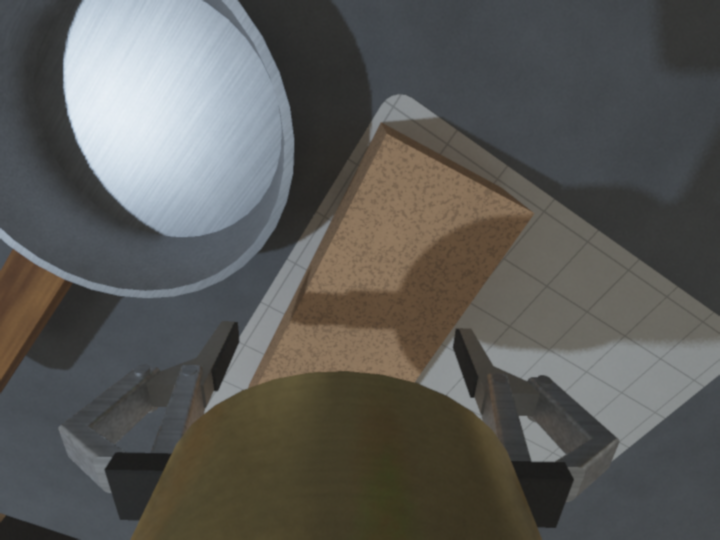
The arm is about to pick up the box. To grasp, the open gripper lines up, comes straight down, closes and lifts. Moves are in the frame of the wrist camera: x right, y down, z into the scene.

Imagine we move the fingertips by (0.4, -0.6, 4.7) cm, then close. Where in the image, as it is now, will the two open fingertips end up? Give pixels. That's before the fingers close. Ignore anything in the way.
(272, 307) and (440, 312)

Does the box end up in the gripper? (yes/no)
yes
